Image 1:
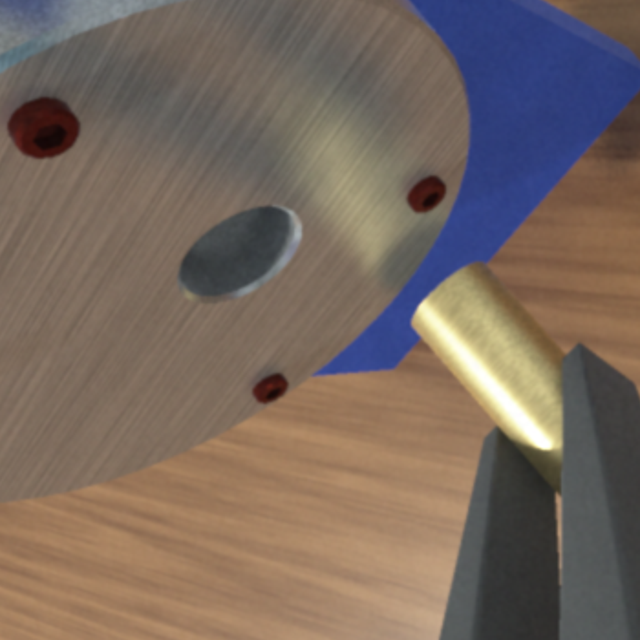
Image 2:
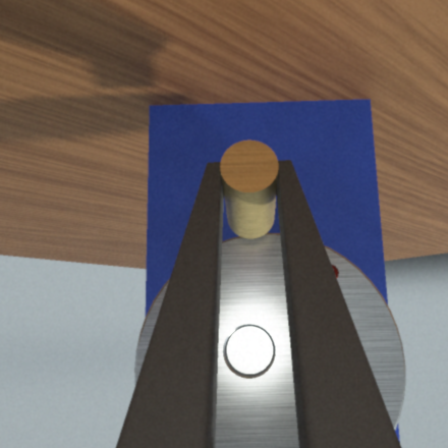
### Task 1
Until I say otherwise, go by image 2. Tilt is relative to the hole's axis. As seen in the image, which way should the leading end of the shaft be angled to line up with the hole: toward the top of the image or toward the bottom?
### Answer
top
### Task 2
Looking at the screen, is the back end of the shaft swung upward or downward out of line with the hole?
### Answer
upward
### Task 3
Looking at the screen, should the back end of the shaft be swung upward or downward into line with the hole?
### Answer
downward
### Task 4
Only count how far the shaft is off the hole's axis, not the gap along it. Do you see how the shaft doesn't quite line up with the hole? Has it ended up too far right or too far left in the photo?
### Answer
It's ended up too far right.
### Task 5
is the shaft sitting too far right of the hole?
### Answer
yes
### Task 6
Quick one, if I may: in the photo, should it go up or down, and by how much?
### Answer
Down, 43.2 mm
